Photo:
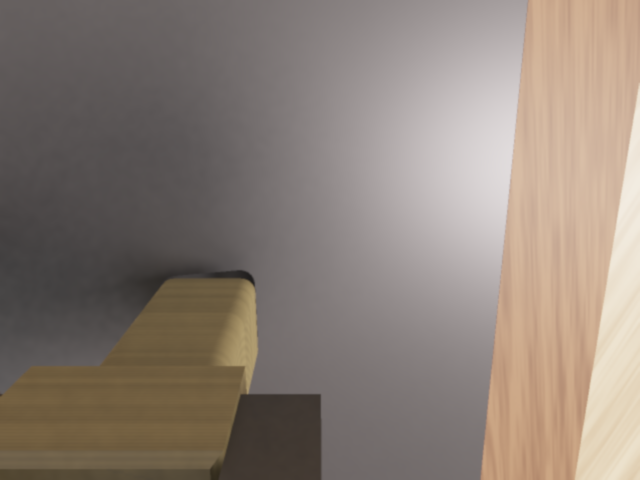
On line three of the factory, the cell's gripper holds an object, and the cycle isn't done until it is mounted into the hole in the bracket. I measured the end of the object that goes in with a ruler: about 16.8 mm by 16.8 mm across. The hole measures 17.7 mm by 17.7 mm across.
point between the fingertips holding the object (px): [142, 474]
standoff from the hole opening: 4.0 mm
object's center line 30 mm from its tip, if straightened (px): [222, 420]
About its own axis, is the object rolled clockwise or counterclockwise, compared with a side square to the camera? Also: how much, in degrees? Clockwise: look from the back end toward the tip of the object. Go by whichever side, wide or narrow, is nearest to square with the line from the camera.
counterclockwise, 26 degrees
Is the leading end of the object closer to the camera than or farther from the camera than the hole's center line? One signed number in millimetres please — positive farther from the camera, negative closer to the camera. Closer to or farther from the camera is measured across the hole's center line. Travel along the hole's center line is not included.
-1.0
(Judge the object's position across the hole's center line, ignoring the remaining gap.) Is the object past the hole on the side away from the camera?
No
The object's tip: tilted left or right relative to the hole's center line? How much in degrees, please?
right, 15 degrees
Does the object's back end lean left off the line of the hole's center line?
yes
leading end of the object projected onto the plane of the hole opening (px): [209, 311]
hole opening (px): [210, 316]
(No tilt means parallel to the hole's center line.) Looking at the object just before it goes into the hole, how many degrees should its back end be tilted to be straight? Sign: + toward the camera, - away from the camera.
+2°
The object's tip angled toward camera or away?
toward
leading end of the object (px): [210, 320]
